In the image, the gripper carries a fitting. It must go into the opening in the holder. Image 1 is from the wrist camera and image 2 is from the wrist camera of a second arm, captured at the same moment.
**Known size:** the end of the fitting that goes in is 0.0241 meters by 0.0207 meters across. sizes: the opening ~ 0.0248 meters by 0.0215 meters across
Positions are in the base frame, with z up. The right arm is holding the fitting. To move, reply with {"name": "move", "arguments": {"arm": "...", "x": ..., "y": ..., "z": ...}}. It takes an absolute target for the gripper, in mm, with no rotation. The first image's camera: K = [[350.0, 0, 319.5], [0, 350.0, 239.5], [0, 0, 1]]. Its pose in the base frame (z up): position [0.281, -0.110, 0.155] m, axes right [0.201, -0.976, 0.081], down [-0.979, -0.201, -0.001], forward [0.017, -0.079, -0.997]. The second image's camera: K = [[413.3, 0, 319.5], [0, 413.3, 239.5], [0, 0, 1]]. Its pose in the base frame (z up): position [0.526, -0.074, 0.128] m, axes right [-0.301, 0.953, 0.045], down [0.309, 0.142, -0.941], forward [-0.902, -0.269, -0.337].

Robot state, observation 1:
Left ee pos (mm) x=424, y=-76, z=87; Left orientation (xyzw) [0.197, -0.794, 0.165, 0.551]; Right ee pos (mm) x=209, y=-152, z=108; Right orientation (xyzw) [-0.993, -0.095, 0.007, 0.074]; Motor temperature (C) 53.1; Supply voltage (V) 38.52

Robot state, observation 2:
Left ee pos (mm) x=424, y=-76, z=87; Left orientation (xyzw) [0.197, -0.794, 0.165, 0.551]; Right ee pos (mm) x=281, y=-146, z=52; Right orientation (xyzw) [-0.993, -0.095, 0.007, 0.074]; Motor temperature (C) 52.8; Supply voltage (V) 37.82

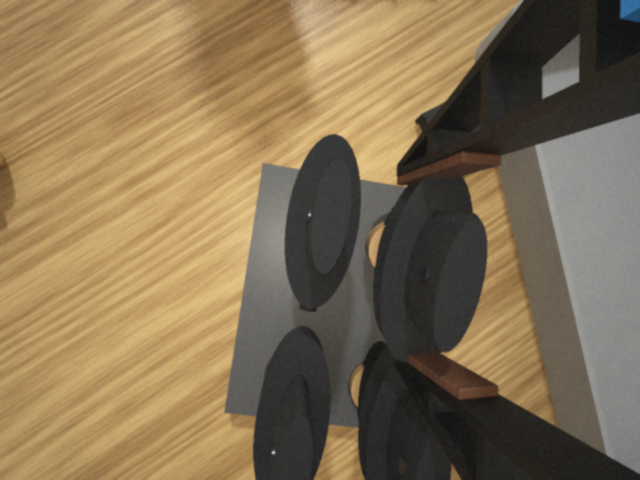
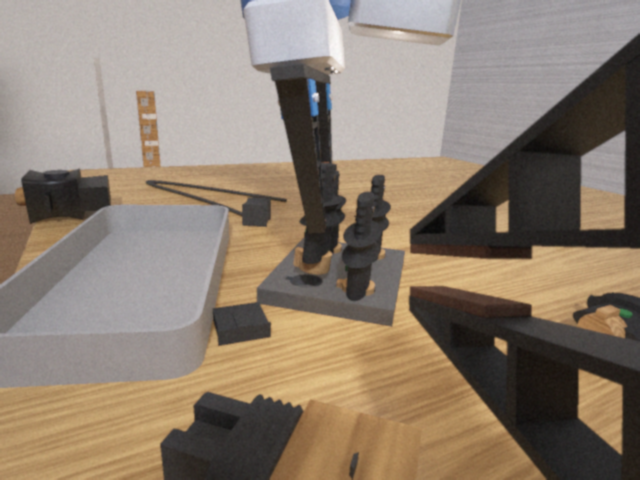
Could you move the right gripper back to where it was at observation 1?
{"name": "move", "arguments": {"arm": "right", "x": 209, "y": -152, "z": 108}}
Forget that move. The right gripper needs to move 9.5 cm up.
{"name": "move", "arguments": {"arm": "right", "x": 281, "y": -146, "z": 147}}
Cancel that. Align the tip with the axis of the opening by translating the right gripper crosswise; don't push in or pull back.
{"name": "move", "arguments": {"arm": "right", "x": 285, "y": -150, "z": 52}}
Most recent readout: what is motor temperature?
52.8 C
